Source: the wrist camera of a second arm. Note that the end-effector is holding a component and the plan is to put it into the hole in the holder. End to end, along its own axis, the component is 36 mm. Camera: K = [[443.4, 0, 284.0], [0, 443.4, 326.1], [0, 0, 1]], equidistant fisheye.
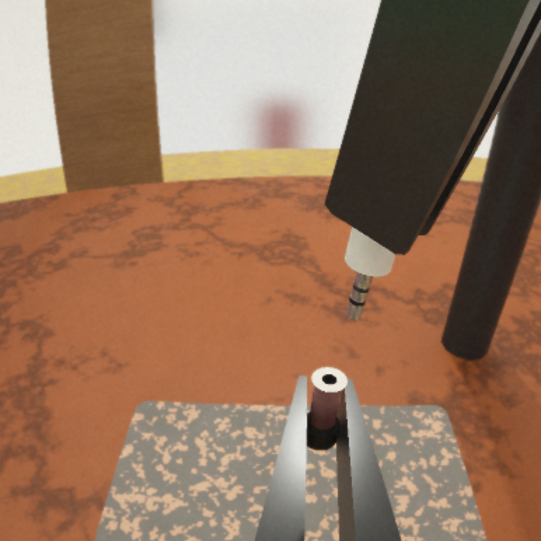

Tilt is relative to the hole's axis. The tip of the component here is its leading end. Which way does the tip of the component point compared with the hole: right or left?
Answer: Left

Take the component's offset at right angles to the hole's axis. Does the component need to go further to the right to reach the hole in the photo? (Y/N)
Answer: N

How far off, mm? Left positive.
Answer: -2.7 mm

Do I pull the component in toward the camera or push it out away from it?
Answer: Push it out away from the camera, 1.4 mm.

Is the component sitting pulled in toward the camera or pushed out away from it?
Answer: Pulled in toward the camera, 1.4 mm.

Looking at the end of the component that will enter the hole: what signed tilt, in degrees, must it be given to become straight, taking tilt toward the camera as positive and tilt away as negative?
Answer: 4°

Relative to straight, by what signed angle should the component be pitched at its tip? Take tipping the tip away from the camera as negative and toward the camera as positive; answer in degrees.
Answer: +4°

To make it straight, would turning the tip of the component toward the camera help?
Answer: Yes
